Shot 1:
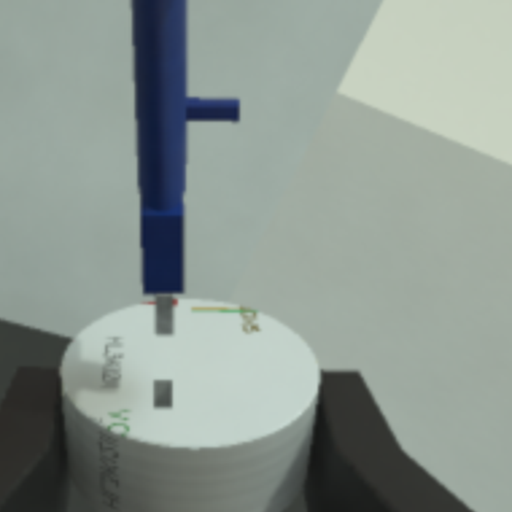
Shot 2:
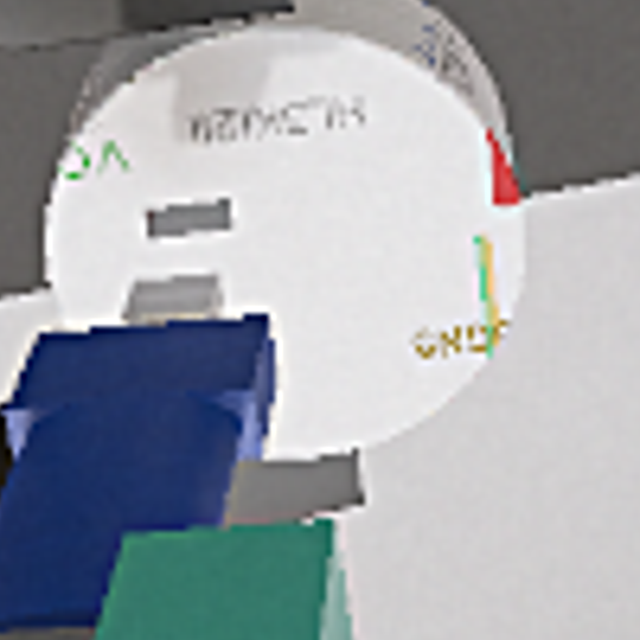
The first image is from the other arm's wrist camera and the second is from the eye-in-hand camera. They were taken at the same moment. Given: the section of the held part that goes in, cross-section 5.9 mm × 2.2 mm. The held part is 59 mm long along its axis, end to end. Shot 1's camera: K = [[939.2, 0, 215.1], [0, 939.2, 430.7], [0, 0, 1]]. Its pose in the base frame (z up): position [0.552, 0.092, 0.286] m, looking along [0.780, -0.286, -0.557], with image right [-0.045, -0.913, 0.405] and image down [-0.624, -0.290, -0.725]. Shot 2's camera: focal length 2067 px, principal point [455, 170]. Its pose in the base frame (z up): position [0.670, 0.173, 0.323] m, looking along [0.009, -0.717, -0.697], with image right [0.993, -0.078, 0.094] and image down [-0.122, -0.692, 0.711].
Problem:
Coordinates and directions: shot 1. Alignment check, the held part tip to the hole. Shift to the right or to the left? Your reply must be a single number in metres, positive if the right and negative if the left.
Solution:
-0.0001
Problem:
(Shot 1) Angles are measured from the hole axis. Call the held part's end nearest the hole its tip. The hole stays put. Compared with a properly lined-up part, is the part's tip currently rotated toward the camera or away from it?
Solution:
The tip is rotated 4° away from the camera.
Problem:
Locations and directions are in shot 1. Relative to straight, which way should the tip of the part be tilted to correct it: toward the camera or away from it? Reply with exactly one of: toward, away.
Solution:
toward
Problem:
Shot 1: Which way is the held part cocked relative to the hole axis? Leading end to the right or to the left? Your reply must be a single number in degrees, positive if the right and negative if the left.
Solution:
1
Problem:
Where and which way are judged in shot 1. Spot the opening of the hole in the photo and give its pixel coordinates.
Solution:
[163, 393]
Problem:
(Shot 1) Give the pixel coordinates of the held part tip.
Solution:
[164, 321]
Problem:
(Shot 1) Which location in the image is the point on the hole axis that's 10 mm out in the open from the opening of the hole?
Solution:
[163, 328]
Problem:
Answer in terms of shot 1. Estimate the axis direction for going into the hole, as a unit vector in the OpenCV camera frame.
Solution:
[-0.04, 0.78, 0.62]
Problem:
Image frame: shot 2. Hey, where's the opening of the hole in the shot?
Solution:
[188, 219]
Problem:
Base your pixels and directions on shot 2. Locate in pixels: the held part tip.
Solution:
[179, 289]
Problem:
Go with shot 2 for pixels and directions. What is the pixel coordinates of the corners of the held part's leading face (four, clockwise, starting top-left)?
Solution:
[134, 279], [220, 271], [224, 300], [139, 307]
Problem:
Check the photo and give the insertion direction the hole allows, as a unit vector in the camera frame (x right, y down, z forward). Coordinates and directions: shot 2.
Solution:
[-0.06, -0.41, 0.91]
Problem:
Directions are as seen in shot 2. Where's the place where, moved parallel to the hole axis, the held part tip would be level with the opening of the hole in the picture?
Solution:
[189, 220]
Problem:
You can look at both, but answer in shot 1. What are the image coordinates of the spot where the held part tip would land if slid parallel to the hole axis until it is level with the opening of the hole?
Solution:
[164, 393]
